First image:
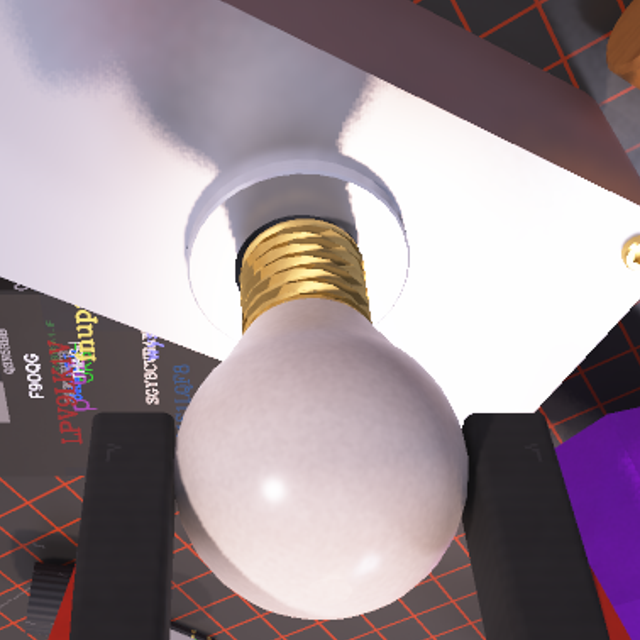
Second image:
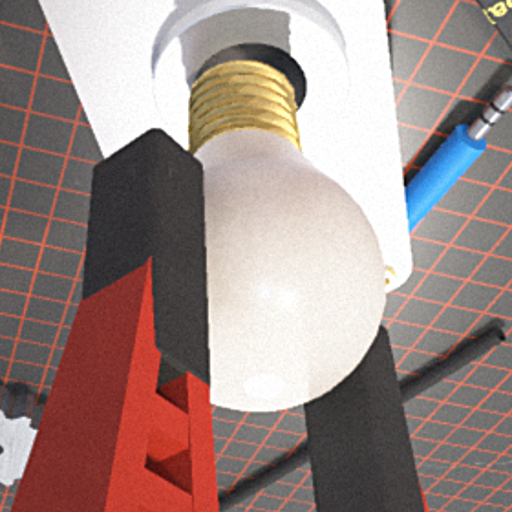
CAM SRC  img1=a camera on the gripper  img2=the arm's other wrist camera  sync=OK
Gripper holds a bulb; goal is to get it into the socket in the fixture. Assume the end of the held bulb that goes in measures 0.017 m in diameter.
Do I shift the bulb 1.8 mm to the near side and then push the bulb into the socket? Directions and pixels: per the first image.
Not yet. That move goes the wrong way. Swing the bulb's rear end 3 degrees to the near side, pivoting on its leading end. Move the bulb 1.8 mm to the far side. Then guide it straight in.

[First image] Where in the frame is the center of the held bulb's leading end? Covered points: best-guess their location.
(301, 267)

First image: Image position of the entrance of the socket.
(298, 270)

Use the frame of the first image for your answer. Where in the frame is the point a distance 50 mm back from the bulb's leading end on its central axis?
(327, 568)

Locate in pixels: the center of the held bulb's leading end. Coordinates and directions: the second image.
(240, 102)

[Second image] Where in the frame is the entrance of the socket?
(250, 89)

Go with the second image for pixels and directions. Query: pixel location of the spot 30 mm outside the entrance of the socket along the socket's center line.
(254, 232)

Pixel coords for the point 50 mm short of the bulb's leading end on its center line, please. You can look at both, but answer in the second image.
(262, 366)

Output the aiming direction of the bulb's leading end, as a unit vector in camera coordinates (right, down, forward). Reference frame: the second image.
[0.00, -0.71, 0.71]

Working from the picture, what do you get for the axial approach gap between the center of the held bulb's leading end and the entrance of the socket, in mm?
1.9 mm

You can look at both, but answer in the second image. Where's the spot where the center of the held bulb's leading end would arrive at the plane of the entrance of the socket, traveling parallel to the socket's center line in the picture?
(240, 94)

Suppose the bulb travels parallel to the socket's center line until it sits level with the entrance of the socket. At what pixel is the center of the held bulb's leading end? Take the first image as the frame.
(300, 259)
